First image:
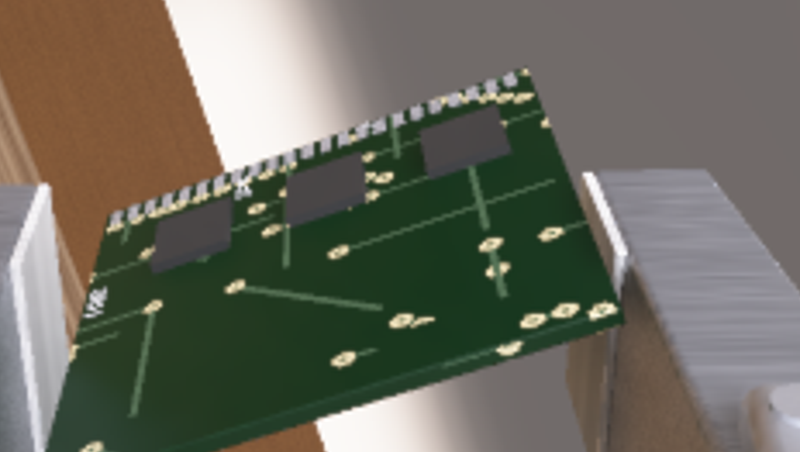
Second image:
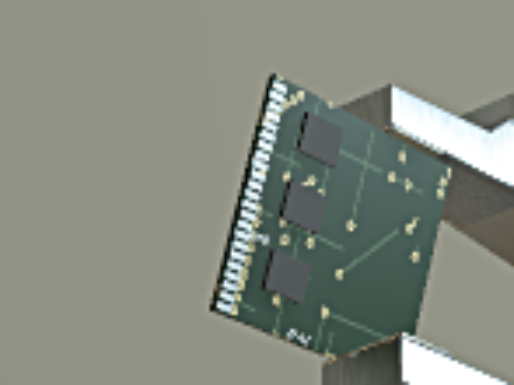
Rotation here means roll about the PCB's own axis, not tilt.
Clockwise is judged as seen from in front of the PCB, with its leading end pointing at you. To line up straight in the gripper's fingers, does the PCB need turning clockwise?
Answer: no
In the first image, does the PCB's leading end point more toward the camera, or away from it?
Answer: away
